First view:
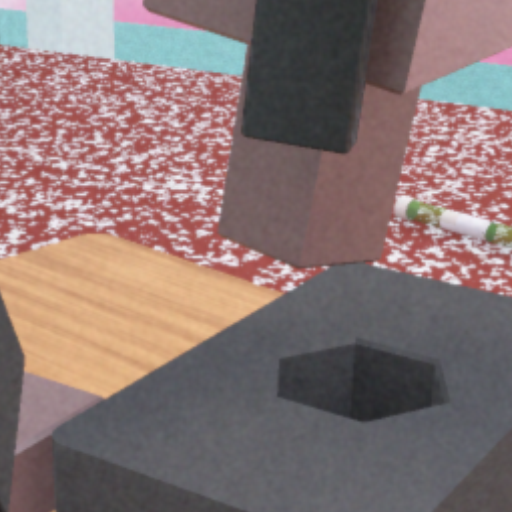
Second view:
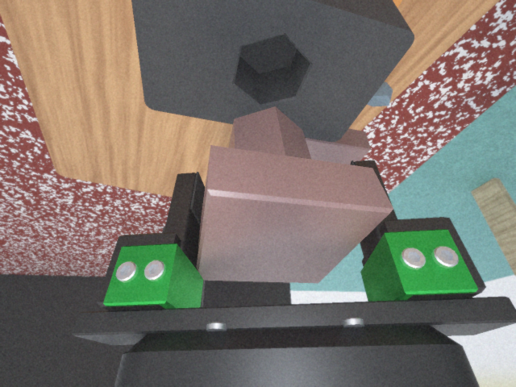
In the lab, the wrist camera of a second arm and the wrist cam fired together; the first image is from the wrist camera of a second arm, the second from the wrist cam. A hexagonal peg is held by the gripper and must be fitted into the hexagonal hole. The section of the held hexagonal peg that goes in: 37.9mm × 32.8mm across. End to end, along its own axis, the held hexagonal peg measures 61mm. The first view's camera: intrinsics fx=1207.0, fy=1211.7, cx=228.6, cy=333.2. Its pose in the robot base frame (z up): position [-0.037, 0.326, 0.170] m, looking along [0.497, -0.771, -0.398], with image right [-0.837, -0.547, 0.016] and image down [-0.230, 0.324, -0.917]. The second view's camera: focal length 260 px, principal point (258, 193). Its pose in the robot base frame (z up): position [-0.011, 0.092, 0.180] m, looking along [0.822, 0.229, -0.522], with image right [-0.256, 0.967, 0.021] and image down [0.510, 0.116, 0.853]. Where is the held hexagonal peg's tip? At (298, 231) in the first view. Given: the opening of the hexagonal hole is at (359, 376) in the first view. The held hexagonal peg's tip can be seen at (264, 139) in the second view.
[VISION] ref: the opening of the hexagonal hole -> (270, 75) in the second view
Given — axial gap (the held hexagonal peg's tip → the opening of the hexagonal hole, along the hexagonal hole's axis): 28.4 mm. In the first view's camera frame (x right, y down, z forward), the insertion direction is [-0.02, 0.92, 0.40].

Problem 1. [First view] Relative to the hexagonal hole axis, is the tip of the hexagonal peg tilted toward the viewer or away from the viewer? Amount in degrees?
Away, 4.9°

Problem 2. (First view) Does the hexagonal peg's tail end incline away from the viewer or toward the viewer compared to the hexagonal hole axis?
Toward

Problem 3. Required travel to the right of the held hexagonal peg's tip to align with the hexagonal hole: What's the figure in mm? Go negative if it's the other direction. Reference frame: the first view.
14.1

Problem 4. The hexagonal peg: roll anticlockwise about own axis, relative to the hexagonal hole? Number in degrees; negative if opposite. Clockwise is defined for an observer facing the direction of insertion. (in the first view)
0.8

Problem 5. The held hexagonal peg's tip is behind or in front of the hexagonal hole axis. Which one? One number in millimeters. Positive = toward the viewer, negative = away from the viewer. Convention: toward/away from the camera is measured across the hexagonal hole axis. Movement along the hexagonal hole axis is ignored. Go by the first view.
-7.4

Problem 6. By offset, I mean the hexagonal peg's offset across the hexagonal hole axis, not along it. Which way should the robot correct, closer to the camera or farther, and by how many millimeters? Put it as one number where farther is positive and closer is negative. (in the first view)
-7.4 mm

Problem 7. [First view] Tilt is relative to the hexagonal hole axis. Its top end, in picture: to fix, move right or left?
left

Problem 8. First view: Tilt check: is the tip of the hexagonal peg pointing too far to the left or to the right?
left
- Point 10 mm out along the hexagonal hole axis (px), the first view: (361, 332)
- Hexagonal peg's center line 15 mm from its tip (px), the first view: (311, 163)
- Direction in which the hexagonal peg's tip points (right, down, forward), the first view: [-0.15, 0.86, 0.48]
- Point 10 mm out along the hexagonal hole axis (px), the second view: (271, 87)
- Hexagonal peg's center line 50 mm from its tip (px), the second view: (275, 225)
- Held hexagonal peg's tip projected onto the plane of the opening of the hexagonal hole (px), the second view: (262, 100)
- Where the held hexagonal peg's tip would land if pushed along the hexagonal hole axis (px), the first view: (292, 358)
